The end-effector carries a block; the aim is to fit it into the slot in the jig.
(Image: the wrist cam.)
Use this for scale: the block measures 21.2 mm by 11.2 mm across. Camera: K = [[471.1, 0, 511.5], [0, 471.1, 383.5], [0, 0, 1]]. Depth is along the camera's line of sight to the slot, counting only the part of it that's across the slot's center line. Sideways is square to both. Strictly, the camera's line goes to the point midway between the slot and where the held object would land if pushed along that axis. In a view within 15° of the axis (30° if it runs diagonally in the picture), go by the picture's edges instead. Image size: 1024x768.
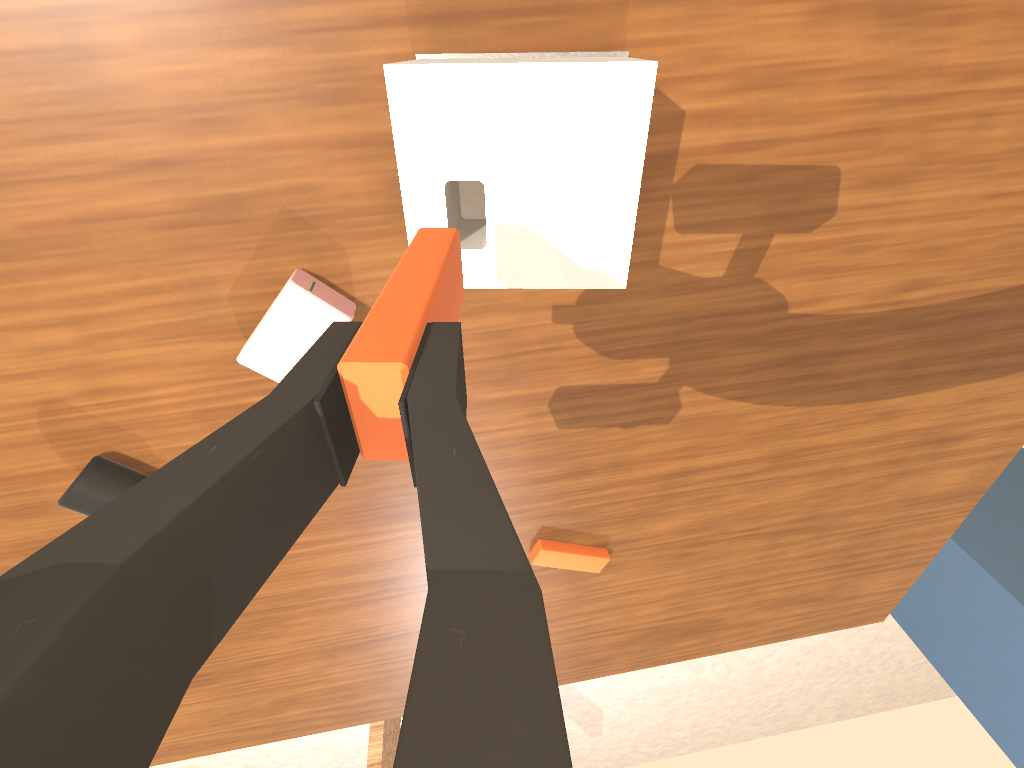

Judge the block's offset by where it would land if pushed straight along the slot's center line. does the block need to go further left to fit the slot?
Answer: no

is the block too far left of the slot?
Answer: yes

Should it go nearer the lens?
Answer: Yes
